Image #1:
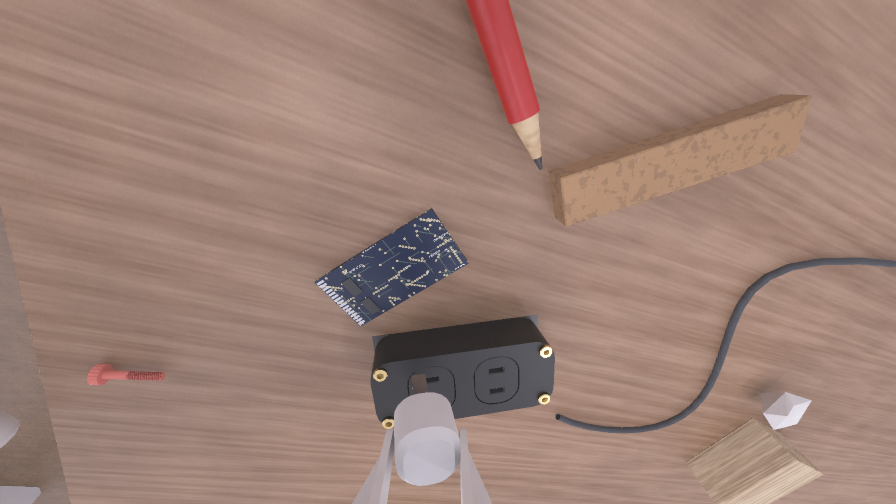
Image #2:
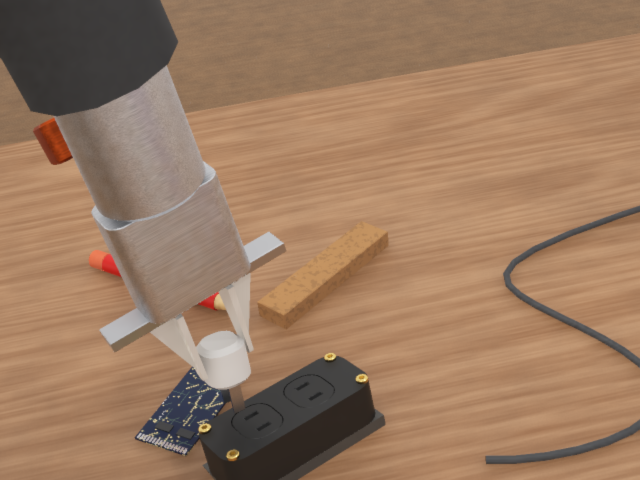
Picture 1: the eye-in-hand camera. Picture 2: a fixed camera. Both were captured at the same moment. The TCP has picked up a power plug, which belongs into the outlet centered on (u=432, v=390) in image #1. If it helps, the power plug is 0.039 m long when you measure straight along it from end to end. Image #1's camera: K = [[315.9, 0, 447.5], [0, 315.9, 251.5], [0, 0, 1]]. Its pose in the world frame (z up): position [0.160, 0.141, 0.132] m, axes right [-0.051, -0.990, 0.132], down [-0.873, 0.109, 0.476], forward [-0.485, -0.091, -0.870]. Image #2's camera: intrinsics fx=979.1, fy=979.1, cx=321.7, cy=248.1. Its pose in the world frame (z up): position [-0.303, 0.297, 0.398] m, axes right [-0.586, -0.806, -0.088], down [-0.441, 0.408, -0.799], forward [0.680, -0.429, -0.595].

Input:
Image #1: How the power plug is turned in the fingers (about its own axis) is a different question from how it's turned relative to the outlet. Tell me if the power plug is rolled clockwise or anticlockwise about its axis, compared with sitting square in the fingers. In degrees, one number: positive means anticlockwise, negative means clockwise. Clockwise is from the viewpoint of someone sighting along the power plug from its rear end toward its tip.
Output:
+1
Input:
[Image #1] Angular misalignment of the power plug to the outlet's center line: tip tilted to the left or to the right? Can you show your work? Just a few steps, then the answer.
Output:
Tip at (418, 387)
30 mm back along its center line: (426, 440)
If it were straight, that would be at (421, 445)
The difference has a component of 5.3 px to the right
At about 2.71 px/mm, that's 5.3 / 2.71 = 2.0 mm
Its rear end leans asin(2.0 / 30) = 4° that way, so its tip points to the left
Answer: left
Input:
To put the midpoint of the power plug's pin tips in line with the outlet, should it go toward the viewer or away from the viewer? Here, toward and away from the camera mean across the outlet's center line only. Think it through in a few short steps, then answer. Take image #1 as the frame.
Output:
Image #1: tip at (418, 387), outlet at (432, 390)
Image #2: tip at (234, 406), outlet at (257, 420)
Let g be the gap along the axis, d the offset away from image #1's camera, and s the offset to the right in image #1
s ≈ -6.2 mm
In image #1 it looks -2.1 mm out along the axis: 0.68 g + 0.74 d + 0.02 s = -2.1
In image #2 it looks 10.5 mm out along the axis: 0.8 g - 0.56 d + 0.2 s = 10.5
Solving: g = 7.8 mm, d = -9.8 mm
Answer: away
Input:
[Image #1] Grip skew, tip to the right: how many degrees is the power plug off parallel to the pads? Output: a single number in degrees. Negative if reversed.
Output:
-11
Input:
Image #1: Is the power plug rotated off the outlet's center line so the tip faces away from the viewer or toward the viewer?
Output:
away
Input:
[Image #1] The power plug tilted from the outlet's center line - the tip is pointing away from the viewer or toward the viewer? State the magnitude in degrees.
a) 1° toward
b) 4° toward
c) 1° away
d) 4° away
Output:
d
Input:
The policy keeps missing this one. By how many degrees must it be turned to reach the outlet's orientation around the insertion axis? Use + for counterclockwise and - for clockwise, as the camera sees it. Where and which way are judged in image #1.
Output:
4°
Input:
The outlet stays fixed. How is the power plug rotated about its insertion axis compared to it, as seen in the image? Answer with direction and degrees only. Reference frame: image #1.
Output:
clockwise 4 degrees
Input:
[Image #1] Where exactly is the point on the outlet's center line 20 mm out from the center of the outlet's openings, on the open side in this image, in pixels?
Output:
(435, 424)
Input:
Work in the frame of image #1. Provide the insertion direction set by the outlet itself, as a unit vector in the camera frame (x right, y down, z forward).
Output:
[-0.12, -0.32, 0.94]
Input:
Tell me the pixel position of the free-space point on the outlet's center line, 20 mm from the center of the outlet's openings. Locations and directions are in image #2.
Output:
(248, 390)
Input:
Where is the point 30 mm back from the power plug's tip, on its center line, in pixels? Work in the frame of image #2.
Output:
(222, 356)
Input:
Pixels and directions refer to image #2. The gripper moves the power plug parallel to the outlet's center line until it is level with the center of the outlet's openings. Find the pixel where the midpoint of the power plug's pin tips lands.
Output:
(238, 417)
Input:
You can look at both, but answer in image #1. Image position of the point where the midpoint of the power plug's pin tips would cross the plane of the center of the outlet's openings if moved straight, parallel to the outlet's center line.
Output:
(418, 376)
